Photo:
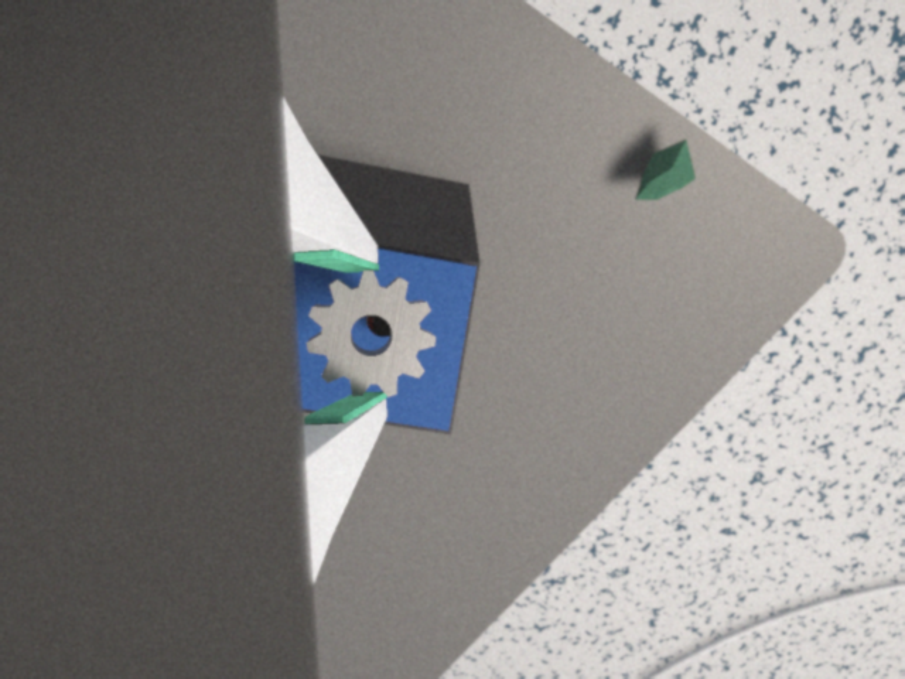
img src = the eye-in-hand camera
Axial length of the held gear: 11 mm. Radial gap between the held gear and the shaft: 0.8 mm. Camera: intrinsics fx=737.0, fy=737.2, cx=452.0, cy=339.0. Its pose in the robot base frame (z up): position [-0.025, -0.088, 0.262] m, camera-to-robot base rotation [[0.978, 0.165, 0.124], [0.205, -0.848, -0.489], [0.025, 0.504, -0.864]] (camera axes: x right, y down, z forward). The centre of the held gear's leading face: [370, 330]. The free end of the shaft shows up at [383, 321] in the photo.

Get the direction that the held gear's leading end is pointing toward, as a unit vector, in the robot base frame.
[-0.02, -0.42, -0.91]
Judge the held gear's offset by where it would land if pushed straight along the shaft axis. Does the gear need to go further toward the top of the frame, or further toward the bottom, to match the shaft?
Further toward the top
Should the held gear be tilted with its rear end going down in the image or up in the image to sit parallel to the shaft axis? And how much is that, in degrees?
4° up
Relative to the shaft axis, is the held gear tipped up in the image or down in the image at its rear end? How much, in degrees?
4° down
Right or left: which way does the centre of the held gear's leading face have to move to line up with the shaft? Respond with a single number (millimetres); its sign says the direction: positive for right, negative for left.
+2.9
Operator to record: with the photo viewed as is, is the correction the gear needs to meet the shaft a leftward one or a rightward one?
Rightward
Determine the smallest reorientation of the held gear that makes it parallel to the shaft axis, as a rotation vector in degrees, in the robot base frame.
[-4, -1, 0]
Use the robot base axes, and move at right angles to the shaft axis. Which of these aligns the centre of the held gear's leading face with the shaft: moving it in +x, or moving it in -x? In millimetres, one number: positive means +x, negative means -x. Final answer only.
+2.5
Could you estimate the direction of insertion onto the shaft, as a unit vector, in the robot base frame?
[0.00, -0.49, -0.87]
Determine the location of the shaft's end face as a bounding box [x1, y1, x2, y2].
[366, 304, 399, 337]
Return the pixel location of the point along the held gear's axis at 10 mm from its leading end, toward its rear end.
[371, 334]
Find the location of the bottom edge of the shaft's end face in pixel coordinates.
[383, 337]
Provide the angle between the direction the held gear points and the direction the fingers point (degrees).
13
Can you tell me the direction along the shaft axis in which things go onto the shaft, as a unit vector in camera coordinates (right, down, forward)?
[-0.12, -0.02, 0.99]
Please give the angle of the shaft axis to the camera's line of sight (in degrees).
2
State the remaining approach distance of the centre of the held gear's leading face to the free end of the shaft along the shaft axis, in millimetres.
Hard to tell when looking along the axis: about 0 to 8 mm. A look from the side would settle it.
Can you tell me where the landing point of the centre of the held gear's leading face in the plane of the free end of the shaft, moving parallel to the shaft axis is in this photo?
[370, 330]
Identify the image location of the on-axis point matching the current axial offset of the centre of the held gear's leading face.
[383, 321]
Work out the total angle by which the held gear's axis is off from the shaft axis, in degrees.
4
